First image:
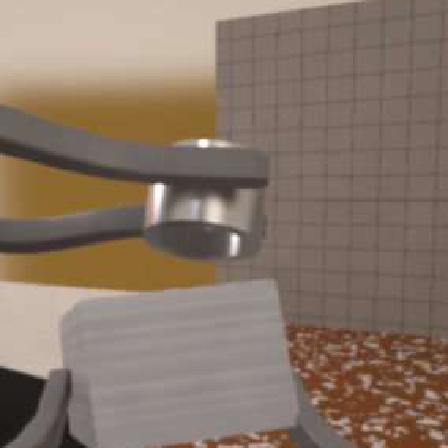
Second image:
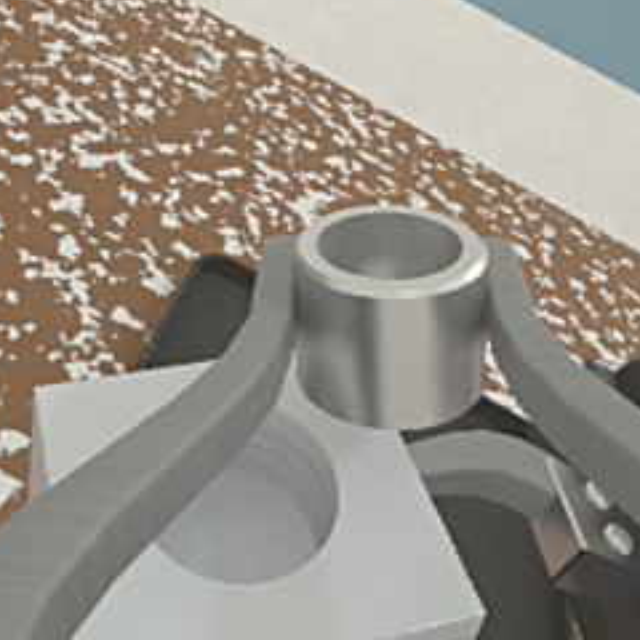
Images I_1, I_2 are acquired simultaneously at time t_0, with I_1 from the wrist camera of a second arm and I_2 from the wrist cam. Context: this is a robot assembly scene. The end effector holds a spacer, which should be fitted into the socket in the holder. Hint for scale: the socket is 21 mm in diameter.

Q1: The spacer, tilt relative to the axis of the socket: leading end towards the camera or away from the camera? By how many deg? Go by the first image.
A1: towards, 10°

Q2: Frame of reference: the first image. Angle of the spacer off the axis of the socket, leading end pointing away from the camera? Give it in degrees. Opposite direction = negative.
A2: -10

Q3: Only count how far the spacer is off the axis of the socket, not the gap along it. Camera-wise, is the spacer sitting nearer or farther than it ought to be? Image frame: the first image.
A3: nearer
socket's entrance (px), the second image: (236, 483)
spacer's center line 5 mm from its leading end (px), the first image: (203, 215)
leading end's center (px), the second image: (389, 370)
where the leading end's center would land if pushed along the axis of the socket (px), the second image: (375, 419)
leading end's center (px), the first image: (200, 242)
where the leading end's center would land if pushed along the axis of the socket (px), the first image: (207, 286)

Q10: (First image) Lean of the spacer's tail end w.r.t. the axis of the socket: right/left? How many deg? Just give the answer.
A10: right, 15°

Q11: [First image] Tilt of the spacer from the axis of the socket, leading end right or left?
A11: left
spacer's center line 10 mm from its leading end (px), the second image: (389, 285)
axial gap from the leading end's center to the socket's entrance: 7.7 mm
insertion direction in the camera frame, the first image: [0.12, 0.97, -0.20]
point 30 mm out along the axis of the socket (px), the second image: (281, 261)
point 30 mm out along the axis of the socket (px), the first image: (135, 156)
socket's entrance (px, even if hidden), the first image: (156, 301)
